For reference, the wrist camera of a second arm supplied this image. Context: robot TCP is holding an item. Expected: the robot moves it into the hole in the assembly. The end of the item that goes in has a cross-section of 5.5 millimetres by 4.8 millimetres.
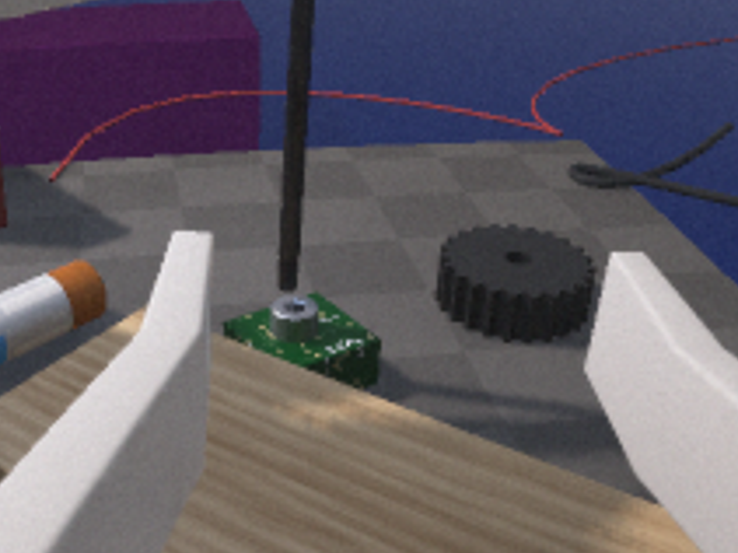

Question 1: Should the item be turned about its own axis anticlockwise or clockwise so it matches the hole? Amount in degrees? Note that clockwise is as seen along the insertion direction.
Unclear from this view: somewhere between 47 deg clockwise and 29 deg anticlockwise. A closer look or another angle would help.

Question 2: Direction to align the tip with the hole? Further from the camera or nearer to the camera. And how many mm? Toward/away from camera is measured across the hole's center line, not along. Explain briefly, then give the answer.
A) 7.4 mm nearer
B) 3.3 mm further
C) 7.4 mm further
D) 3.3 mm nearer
Tip at (287, 288), hole at (295, 306)
Gap along the axis ≈ 3.5 mm
Pushed straight in, it lands at (287, 299)
Its miss has a component of 6.3 px further from the camera
Scale that way ≈ 1.9 px/mm
Offset = 6.3 / 1.9 = 3.3 mm
Final answer: D

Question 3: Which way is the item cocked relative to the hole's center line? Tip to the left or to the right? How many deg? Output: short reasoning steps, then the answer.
Tip at (287, 288)
50 mm back along its center line: (296, 111)
If it were straight, that would be at (291, 108)
The difference has a component of 6.0 px to the right
At about 4.13 px/mm, that's 6.0 / 4.13 = 1.5 mm
Its top leans asin(1.5 / 50) = 2° that way, so its tip points to the left
Final answer: 2 deg left
